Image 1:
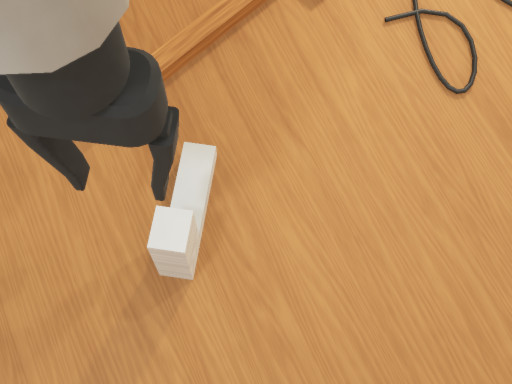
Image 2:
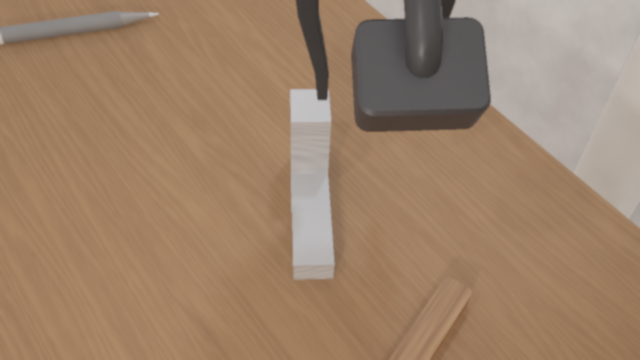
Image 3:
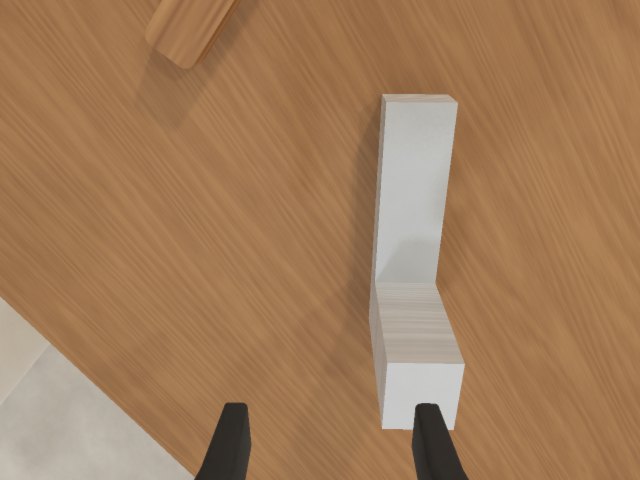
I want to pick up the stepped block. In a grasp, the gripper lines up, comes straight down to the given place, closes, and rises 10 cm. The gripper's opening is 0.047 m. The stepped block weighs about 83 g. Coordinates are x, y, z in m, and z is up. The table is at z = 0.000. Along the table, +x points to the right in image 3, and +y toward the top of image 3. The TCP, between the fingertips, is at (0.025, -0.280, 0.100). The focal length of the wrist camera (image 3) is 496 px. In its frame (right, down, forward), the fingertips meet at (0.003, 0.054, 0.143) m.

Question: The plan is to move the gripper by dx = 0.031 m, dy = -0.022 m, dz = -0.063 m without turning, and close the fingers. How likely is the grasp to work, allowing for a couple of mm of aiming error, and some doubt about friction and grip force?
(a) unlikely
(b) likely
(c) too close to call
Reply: b

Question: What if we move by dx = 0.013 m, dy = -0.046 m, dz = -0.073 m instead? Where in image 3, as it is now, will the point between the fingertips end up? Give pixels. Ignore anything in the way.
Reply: (357, 376)

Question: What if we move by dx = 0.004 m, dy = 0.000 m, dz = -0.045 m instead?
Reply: (341, 331)
